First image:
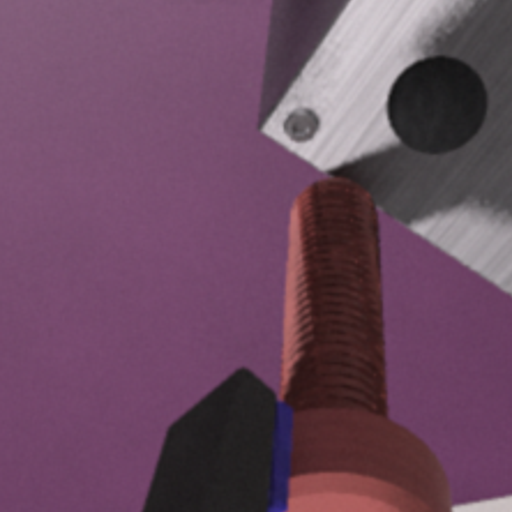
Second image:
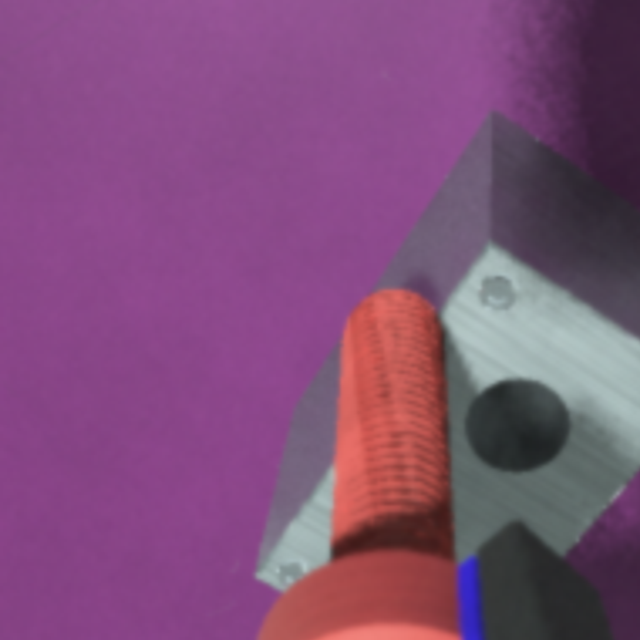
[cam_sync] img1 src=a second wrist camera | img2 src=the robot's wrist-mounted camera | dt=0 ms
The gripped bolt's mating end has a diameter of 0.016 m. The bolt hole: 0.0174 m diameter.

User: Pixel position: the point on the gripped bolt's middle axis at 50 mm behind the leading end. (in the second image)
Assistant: (393, 504)
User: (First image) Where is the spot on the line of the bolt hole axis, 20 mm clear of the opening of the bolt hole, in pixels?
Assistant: (443, 160)
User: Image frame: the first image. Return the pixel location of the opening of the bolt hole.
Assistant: (437, 106)
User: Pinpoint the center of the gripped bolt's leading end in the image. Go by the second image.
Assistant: (394, 335)
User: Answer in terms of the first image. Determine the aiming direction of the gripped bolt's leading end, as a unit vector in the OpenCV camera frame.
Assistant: [0.00, -0.65, 0.76]
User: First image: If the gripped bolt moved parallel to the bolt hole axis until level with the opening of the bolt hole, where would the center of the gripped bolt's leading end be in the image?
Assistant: (334, 209)
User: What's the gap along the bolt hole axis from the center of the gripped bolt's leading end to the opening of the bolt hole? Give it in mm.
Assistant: 2.7 mm
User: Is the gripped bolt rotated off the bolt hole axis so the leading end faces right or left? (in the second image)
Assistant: left
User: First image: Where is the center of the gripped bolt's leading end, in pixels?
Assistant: (334, 217)
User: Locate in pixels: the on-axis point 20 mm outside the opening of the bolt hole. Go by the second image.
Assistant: (518, 489)
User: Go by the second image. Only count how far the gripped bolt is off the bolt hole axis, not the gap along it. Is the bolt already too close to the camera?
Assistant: Yes
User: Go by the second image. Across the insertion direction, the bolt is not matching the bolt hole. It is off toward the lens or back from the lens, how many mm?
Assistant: Toward the lens, 16.2 mm.
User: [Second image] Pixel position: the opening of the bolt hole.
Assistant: (517, 426)
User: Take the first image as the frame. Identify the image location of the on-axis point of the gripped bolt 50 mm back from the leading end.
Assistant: (333, 365)
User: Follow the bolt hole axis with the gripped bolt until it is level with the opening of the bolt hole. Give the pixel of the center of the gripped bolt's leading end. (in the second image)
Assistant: (395, 327)
